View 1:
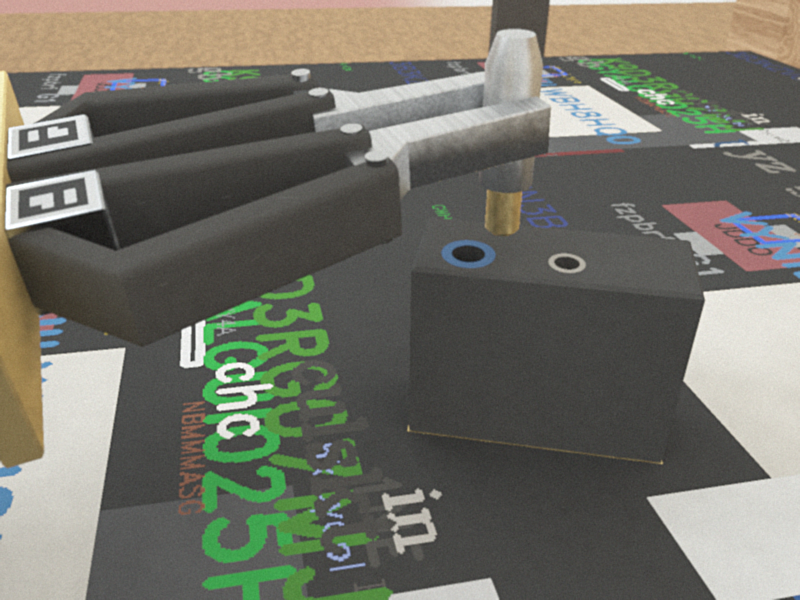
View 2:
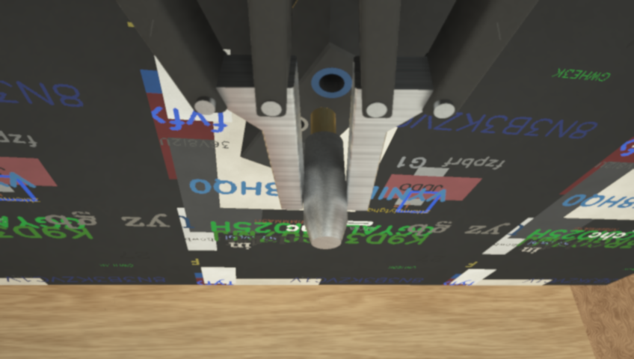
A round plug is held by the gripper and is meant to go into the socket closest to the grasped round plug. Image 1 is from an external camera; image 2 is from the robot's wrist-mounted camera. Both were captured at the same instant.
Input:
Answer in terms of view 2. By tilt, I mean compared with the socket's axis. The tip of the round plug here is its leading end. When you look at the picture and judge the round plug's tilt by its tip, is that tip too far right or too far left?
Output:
The tip is too far left.
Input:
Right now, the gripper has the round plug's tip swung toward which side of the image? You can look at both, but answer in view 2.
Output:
Left
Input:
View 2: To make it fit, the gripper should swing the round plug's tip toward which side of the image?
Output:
Right
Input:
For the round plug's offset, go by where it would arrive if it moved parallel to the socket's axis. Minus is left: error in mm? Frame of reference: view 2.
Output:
-2.9 mm
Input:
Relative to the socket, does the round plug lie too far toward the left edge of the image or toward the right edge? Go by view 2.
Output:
It lies too far toward the left edge.
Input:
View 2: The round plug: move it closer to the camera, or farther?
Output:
Closer
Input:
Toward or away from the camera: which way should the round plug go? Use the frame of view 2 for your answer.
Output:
Toward the camera
